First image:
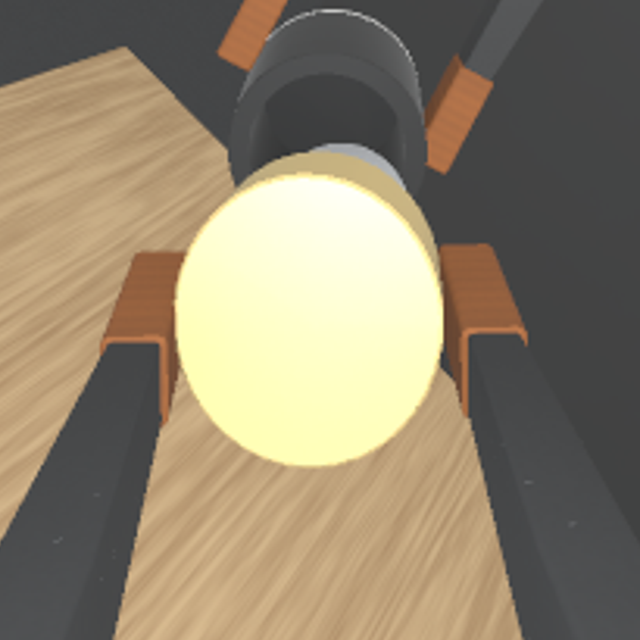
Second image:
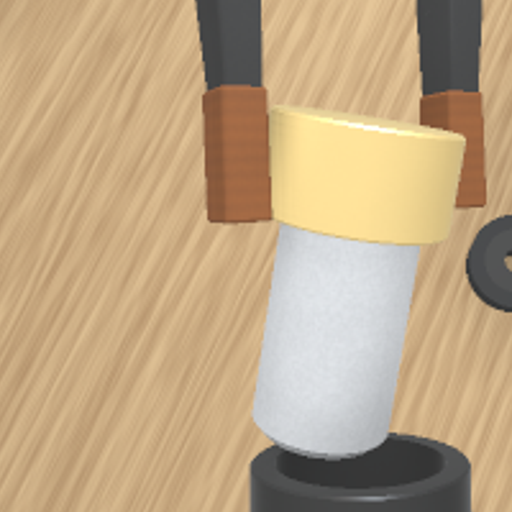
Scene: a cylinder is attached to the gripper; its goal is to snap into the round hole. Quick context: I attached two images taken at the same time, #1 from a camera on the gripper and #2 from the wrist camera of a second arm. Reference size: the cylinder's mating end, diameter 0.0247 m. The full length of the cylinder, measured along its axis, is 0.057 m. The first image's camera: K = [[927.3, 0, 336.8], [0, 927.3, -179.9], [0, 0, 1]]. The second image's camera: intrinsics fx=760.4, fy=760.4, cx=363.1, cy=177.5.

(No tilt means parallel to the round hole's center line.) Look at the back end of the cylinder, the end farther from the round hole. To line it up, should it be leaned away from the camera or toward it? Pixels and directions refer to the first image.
Away
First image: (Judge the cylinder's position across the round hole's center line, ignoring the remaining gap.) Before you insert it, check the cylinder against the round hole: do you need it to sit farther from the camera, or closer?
Closer
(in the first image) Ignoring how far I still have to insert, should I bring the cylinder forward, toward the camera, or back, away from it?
I should bring it forward.
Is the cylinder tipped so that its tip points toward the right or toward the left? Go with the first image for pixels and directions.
Its tip points toward the right.
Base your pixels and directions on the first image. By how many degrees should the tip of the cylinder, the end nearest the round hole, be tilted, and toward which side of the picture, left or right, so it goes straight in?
4.2° to the left
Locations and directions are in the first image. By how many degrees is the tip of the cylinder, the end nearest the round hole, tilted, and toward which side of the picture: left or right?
4.2° to the right
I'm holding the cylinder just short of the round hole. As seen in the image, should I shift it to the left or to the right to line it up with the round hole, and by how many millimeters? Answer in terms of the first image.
To the left, 4 mm
